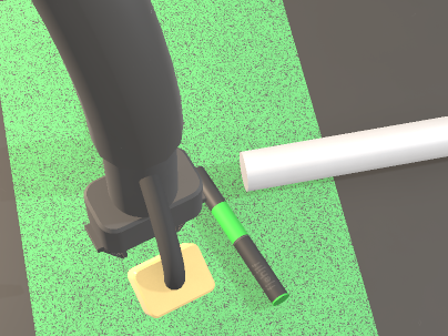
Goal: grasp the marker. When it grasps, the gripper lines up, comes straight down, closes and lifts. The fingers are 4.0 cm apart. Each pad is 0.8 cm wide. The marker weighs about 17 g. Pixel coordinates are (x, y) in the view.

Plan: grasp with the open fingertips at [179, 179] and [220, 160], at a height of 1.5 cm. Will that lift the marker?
No.
